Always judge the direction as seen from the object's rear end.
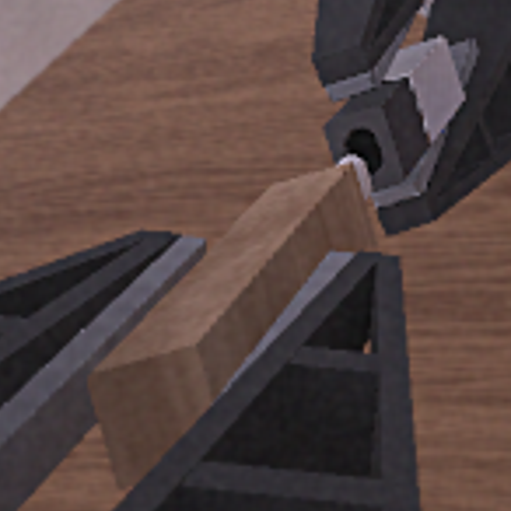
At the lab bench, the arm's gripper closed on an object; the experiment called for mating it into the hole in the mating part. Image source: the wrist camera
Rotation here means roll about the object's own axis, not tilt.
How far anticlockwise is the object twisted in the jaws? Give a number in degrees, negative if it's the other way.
22
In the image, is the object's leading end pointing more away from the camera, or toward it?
away
